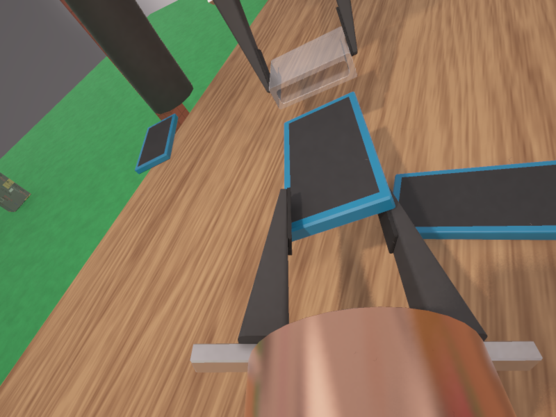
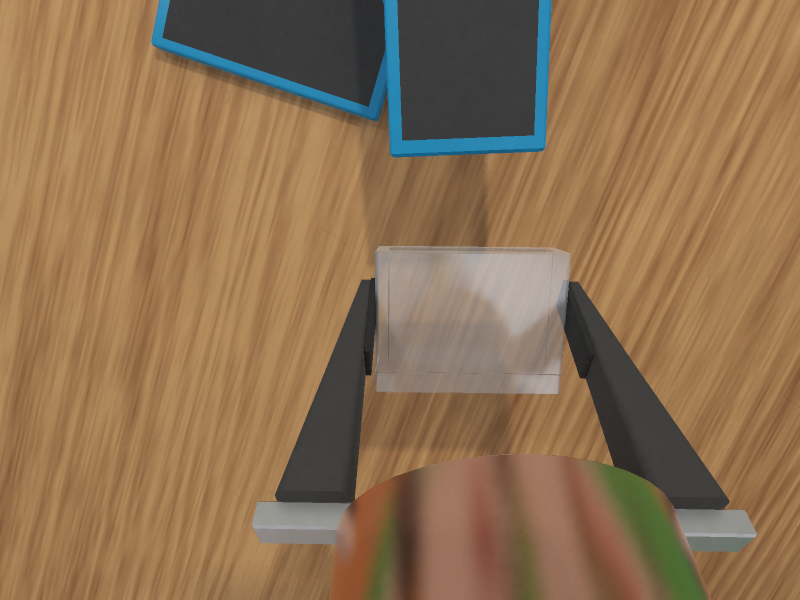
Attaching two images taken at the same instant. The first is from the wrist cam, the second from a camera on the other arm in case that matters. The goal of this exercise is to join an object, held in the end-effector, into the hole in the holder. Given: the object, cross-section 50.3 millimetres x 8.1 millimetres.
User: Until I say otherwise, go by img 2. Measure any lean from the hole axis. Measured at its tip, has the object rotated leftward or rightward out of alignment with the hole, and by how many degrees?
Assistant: Rightward, 2°
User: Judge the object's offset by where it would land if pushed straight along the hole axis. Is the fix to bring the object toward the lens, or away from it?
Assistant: Toward the lens, 5.4 mm.
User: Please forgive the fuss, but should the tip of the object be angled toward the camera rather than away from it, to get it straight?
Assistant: Yes
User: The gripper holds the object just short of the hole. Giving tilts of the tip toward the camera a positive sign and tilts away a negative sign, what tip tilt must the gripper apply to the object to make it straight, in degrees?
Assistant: +4°
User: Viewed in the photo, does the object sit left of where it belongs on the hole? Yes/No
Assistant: Yes
